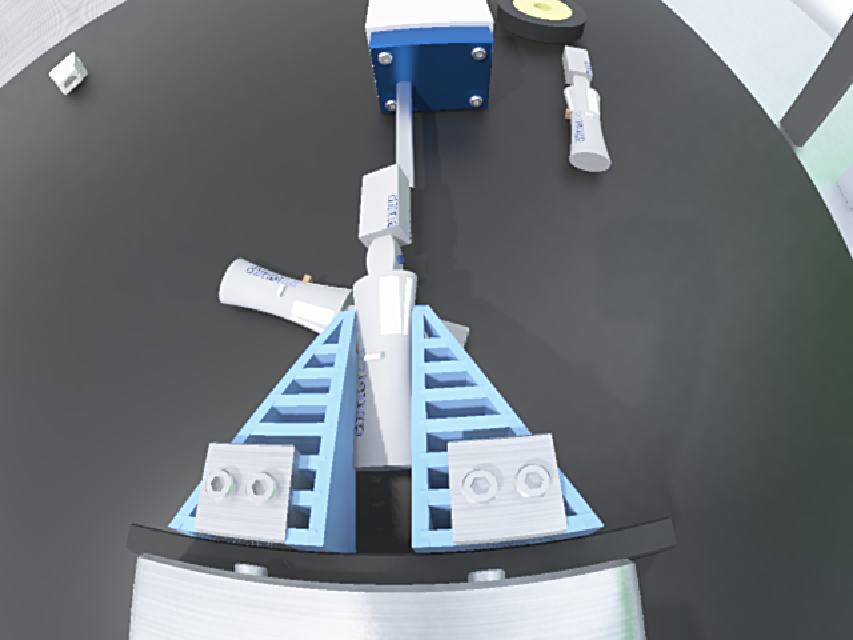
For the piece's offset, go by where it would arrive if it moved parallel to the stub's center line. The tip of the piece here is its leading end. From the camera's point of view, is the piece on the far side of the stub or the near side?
The near side

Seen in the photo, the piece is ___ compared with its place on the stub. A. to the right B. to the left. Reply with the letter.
B

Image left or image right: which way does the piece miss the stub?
Image left

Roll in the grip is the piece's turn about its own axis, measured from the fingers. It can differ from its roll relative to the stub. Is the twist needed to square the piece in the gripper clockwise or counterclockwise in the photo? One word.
clockwise

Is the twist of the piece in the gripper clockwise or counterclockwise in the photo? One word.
counterclockwise

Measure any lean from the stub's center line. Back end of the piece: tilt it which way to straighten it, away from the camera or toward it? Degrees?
Away from the camera, 6°

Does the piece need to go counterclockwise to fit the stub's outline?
No

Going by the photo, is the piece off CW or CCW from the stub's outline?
It's off 19° CCW.
